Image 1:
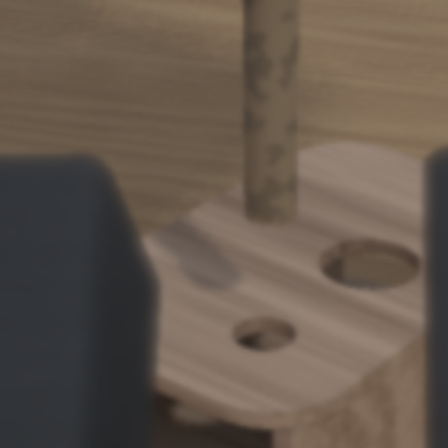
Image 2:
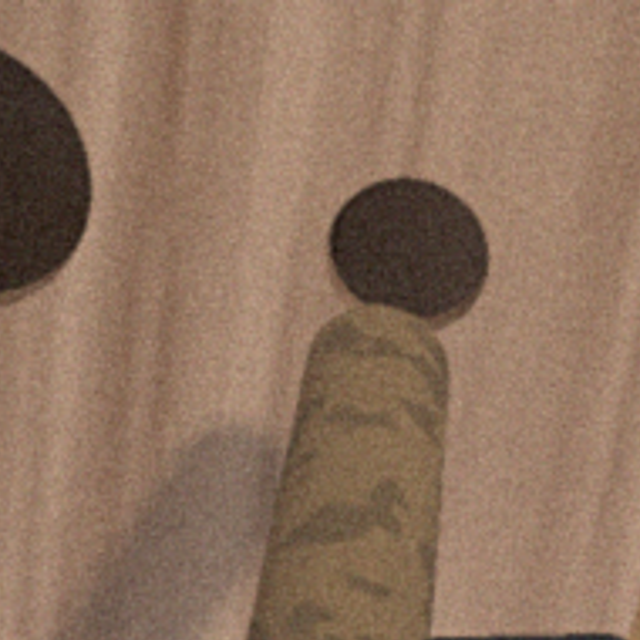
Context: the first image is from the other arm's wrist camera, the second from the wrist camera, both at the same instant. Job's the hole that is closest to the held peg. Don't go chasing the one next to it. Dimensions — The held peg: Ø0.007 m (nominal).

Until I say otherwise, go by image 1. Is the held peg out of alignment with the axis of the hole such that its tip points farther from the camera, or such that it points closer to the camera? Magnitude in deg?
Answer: farther, 0.4°

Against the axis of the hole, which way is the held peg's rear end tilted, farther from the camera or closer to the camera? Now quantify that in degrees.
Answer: closer, 0.4°

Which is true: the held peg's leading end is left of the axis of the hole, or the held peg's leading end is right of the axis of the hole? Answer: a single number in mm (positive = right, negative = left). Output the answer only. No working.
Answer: 0.8

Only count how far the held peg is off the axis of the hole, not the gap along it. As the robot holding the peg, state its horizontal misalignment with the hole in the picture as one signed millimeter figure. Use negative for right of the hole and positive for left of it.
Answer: -0.8 mm
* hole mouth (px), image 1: [264, 333]
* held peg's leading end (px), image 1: [270, 213]
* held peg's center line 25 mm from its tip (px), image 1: [270, 40]
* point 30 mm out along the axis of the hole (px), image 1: [264, 139]
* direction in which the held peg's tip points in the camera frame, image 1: [-0.07, 0.86, 0.51]
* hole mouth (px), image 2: [407, 257]
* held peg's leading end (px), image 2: [377, 374]
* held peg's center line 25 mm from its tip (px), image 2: [344, 608]
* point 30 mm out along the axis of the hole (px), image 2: [372, 481]
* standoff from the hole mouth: 19.0 mm
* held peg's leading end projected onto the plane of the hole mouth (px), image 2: [399, 245]
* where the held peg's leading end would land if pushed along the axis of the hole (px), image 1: [270, 333]

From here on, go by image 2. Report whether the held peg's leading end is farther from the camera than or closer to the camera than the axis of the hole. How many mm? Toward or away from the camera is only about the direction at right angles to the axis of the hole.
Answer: closer, 0.6 mm

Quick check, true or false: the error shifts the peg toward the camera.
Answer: True
